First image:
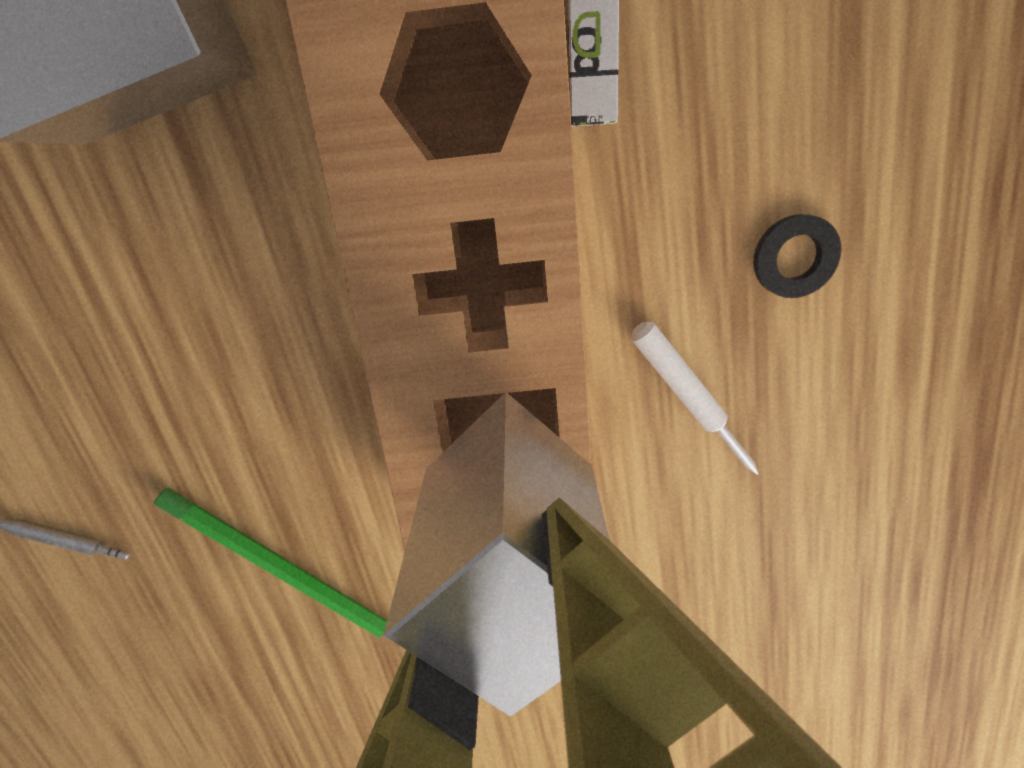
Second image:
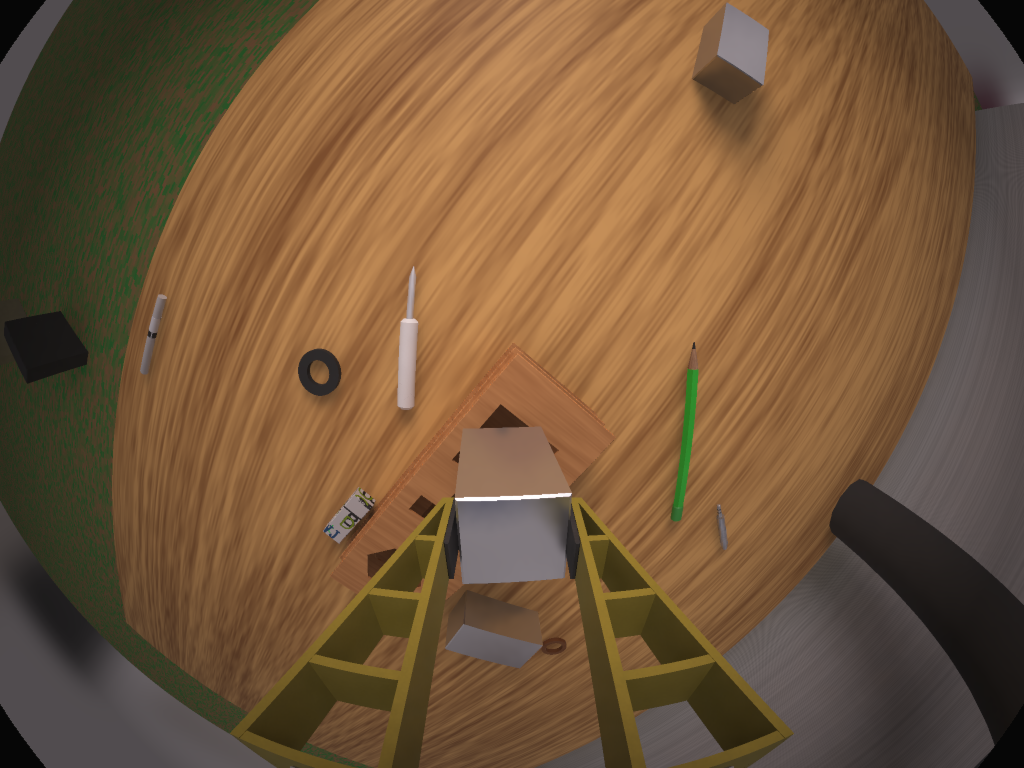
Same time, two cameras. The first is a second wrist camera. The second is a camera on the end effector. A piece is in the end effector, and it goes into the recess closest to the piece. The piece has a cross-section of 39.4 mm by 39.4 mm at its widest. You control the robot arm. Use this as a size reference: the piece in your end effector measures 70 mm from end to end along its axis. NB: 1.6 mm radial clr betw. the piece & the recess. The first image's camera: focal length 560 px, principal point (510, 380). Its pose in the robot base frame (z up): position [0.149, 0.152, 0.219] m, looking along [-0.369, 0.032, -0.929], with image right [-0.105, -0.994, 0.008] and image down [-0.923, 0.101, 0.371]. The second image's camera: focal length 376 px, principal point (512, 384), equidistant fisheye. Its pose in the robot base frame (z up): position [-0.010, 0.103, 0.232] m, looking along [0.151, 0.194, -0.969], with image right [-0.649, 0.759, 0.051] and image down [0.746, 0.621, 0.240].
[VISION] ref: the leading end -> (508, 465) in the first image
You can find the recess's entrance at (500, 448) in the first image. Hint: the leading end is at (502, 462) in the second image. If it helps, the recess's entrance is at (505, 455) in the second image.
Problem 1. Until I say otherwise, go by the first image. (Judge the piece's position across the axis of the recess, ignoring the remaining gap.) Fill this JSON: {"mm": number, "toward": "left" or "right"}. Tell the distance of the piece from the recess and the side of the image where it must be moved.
{"mm": 3, "toward": "left"}
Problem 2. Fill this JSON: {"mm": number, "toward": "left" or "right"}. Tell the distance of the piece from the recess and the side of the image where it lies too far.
{"mm": 3, "toward": "right"}
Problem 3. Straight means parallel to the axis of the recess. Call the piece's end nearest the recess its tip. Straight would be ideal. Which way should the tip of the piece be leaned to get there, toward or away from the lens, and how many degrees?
Away from the lens, 2°
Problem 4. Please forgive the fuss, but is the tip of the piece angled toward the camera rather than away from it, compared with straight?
Yes
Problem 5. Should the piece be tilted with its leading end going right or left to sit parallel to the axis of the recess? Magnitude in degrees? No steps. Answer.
left, 1 degree
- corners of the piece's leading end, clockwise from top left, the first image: (429, 467), (505, 394), (587, 463), (510, 529)
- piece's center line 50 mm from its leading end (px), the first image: (507, 571)
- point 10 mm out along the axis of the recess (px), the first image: (500, 462)
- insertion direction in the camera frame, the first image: [-0.01, -0.37, 0.93]
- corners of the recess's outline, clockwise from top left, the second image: (500, 404), (559, 450), (509, 501), (451, 460)
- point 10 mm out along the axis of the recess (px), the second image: (506, 463)
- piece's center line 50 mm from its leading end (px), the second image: (509, 514)
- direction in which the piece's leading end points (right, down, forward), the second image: [-0.08, -0.22, 0.97]
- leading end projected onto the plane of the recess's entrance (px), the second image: (501, 452)
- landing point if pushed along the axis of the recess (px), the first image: (508, 447)
